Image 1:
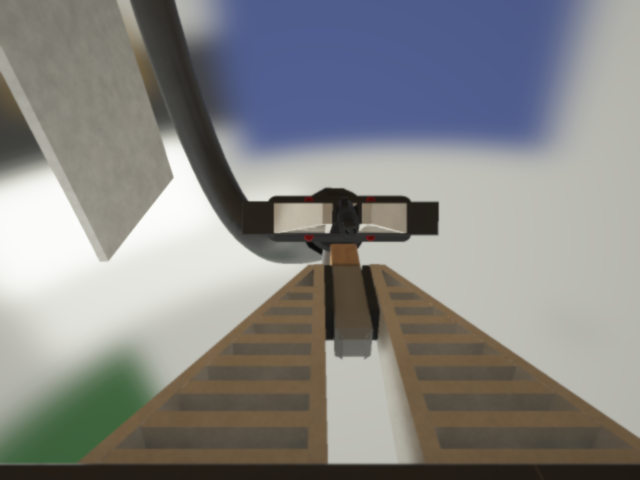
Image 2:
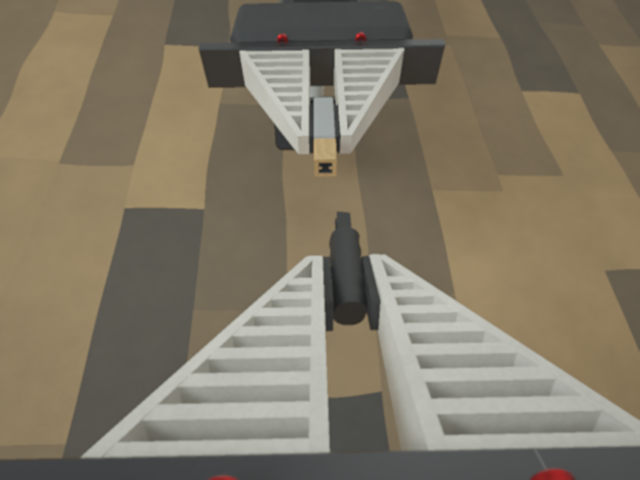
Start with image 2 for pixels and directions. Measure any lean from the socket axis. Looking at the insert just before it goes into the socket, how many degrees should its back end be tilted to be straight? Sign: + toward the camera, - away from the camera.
-8°
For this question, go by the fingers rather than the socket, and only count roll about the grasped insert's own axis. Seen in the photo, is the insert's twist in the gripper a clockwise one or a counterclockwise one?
It's a clockwise twist.
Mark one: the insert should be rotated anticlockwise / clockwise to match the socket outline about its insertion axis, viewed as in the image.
anticlockwise
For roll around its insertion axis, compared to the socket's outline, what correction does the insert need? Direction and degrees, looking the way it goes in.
Counterclockwise 9°
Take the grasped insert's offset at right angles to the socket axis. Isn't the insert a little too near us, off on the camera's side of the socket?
Yes
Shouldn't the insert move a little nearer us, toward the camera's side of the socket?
No
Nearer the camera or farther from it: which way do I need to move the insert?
Farther from it.
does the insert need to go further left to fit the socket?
yes
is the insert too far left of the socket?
no
